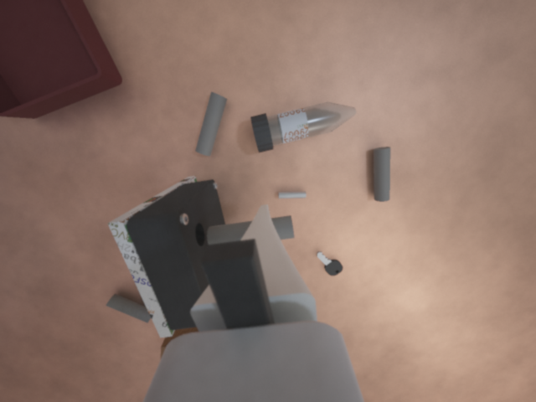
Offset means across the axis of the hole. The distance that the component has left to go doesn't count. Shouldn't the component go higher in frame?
Yes

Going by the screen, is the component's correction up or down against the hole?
The correction is up on the screen.

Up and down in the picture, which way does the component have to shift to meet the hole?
Up

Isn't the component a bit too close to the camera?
No

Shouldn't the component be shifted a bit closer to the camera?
Yes
